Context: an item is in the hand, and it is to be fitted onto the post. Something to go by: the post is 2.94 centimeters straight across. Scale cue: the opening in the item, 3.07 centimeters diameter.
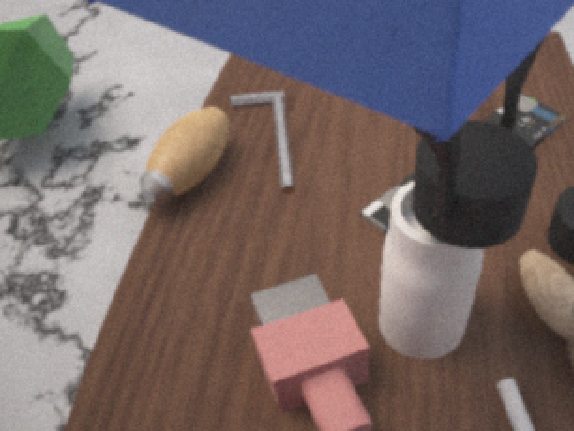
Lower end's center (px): (468, 206)
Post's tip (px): (440, 208)
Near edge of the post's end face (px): (433, 242)
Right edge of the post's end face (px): (486, 216)
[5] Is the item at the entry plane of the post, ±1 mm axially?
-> No
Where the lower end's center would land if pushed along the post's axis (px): (465, 218)
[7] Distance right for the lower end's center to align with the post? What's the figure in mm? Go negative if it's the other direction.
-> -8
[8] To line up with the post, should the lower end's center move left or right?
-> Left
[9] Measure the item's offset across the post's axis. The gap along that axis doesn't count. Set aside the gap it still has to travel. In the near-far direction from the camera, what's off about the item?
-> It's too near the camera.
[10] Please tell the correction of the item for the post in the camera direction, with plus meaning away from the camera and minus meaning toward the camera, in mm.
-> +2 mm
